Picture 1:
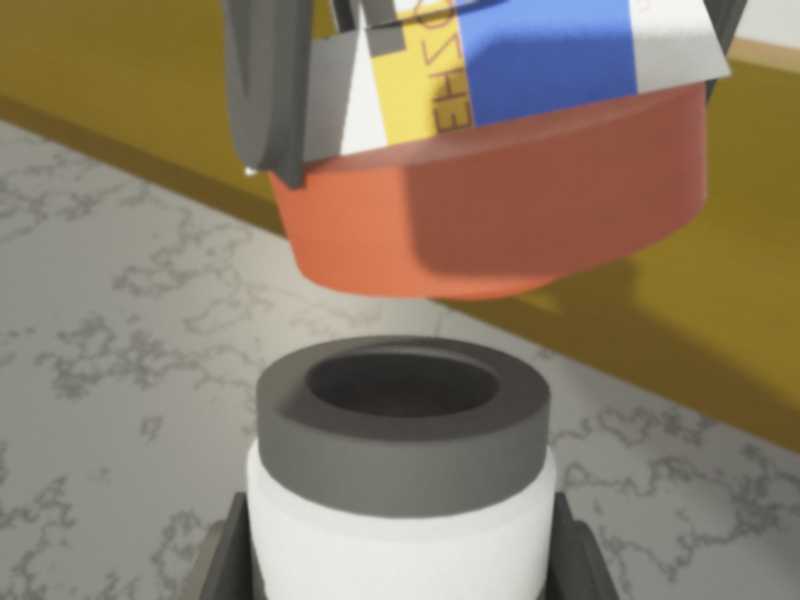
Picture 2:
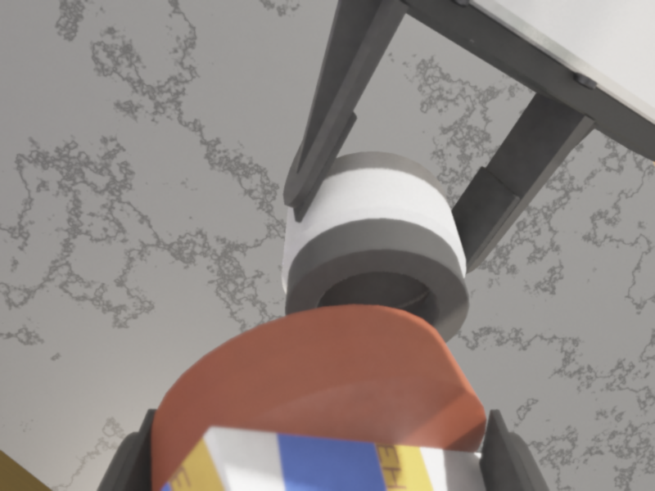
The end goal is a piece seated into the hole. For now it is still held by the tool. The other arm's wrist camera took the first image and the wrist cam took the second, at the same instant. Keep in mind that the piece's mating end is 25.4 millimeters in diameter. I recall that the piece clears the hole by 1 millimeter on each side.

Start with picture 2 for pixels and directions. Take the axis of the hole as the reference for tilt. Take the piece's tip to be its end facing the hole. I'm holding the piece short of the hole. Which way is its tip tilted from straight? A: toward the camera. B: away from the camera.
B
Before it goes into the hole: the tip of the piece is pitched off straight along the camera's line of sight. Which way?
Away from the lens
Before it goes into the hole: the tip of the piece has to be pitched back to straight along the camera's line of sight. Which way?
Toward the lens
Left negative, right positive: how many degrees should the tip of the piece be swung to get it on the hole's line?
16°
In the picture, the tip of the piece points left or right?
left
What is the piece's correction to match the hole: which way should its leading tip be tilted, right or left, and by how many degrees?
Right, 16 degrees
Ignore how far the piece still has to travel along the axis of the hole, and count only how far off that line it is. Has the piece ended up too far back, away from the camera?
Yes
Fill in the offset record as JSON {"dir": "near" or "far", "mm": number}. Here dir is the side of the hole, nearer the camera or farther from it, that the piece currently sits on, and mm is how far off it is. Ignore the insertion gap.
{"dir": "far", "mm": 1}
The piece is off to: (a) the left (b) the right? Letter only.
a
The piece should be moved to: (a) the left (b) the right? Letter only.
b
